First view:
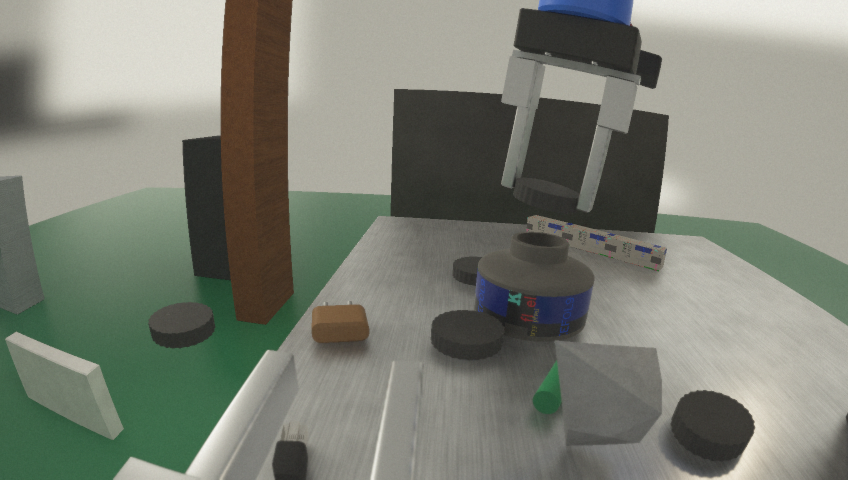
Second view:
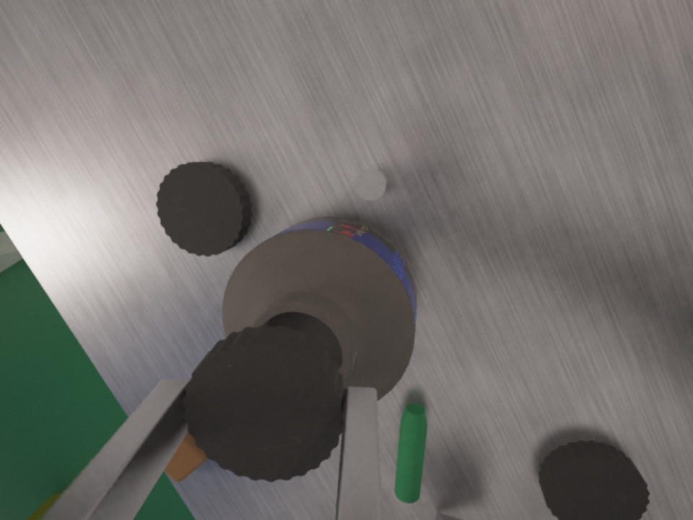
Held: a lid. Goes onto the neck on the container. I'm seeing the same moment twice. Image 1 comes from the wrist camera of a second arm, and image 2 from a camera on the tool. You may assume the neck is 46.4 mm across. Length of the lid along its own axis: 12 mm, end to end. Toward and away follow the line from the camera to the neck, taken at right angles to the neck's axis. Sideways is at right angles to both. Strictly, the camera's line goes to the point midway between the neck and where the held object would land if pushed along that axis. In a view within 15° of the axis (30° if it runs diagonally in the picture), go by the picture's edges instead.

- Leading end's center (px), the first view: (545,202)
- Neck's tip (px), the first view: (540,239)
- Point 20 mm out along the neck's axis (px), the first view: (543,214)
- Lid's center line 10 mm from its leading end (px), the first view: (548,189)
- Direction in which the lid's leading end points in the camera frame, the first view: [-0.16, 0.92, 0.35]
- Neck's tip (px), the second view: (298,354)
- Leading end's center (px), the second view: (271,393)
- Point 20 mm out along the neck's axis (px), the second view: (281,380)
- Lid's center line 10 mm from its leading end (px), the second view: (264,412)
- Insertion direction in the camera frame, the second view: [0.19, -0.27, 0.94]
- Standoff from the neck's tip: 29.5 mm
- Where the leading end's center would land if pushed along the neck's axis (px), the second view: (298,351)
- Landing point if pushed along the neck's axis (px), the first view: (541,239)
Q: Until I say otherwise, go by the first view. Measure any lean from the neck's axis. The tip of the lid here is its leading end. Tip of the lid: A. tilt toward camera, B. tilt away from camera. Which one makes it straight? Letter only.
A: A
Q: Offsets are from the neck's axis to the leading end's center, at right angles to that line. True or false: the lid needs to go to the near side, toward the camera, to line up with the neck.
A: True
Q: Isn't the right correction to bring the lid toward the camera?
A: Yes
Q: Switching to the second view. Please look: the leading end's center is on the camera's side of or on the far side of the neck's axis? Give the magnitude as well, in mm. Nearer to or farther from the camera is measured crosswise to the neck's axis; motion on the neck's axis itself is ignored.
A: Camera's side, 1.1 mm
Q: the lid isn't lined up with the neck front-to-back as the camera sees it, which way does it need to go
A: back, away from the camera
